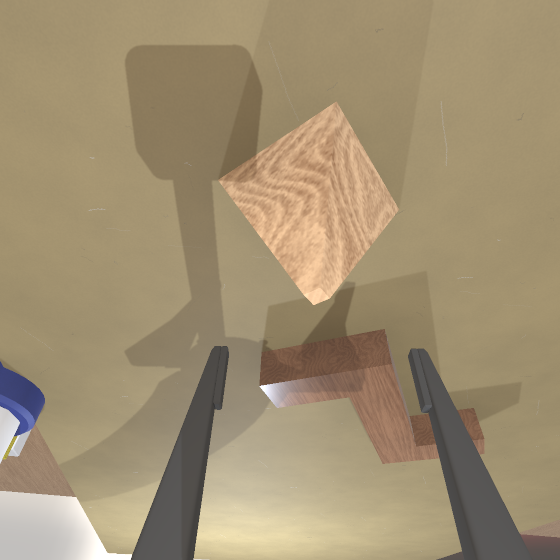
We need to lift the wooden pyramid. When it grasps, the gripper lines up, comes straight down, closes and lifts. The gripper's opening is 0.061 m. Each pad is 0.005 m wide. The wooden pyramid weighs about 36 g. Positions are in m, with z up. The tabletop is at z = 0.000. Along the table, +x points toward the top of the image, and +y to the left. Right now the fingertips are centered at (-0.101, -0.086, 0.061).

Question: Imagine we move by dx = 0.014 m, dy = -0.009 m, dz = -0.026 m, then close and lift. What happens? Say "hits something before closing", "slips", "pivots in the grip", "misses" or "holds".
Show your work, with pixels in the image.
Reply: Open fingertips: (259, 266) and (429, 267)
Their height above the table: 0.034 m
Way in: clear.
The fingers overlap it by 0.019 m from their tips.
They meet a corner or a slope.
That's too steep for friction to hold.
Answer: slips

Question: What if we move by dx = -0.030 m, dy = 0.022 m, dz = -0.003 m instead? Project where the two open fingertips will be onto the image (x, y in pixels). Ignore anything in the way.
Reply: (182, 383) and (333, 386)

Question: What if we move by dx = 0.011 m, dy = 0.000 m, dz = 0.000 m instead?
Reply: (225, 329) and (417, 331)

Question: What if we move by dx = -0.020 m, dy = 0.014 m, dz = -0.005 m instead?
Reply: (198, 366) and (355, 368)

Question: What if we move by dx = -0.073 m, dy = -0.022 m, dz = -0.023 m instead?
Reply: (289, 393) and (408, 394)

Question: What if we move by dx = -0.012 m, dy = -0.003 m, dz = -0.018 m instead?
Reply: (244, 329) and (399, 330)

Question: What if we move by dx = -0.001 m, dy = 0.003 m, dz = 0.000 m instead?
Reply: (219, 349) and (398, 351)

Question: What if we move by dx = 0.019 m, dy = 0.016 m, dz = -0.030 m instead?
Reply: (189, 248) and (360, 249)
